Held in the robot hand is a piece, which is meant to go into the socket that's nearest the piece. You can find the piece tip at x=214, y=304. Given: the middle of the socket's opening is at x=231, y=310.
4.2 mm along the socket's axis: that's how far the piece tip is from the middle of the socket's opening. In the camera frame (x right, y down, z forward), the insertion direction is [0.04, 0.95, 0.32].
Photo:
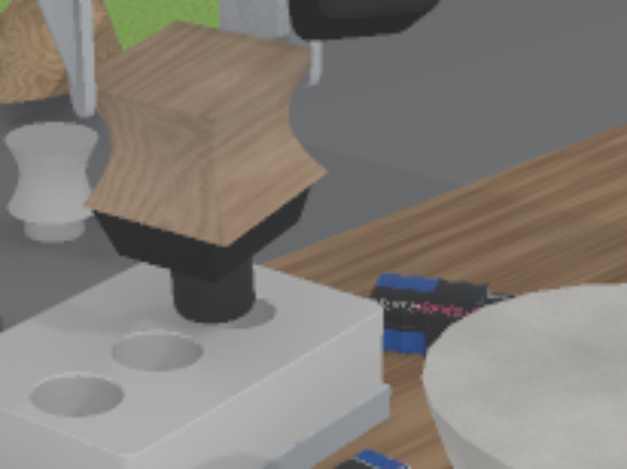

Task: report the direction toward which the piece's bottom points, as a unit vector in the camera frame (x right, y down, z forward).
[0.11, 0.91, 0.39]
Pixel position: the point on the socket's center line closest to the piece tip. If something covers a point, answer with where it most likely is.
x=231, y=298
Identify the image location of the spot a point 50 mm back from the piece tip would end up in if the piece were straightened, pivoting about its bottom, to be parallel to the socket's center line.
x=213, y=154
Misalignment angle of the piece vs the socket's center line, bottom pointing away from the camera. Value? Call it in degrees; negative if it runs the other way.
+5
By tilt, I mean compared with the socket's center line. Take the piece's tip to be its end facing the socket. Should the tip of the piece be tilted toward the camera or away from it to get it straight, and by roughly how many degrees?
Toward the camera, 5°
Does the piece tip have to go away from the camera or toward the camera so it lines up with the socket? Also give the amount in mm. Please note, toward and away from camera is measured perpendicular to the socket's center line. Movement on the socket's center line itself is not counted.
Can't tell exactly from this view: probably between 1.0 mm away and 11.0 mm away. A closer look or another angle would help.
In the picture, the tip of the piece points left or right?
right
